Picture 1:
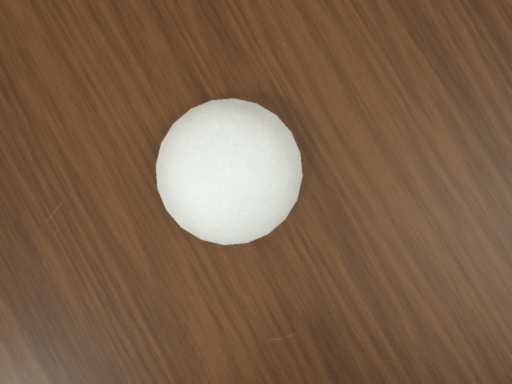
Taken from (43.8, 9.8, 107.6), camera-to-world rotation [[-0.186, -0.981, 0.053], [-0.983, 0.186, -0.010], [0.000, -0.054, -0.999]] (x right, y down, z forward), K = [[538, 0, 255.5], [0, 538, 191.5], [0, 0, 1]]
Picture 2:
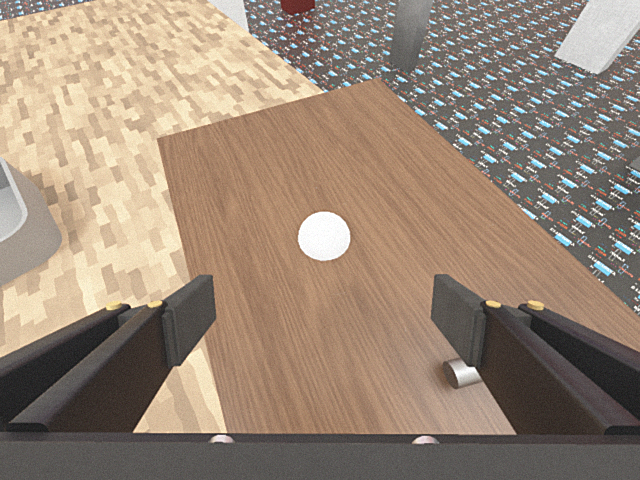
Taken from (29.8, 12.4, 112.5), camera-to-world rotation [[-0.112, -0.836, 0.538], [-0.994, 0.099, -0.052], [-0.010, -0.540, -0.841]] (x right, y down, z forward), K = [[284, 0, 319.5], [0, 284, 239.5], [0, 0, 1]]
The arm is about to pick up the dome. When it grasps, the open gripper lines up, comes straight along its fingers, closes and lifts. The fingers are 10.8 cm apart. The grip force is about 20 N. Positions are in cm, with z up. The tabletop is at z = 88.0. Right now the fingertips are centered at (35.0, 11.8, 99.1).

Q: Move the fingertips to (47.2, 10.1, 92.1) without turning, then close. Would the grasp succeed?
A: No.

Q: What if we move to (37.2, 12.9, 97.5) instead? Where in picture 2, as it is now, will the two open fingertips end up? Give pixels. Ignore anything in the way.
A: (208, 274) and (393, 274)

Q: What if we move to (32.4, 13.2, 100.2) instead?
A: (166, 350) and (428, 350)

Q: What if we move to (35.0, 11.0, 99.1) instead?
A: (230, 295) and (447, 295)

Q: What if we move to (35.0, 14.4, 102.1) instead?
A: (127, 277) and (393, 276)
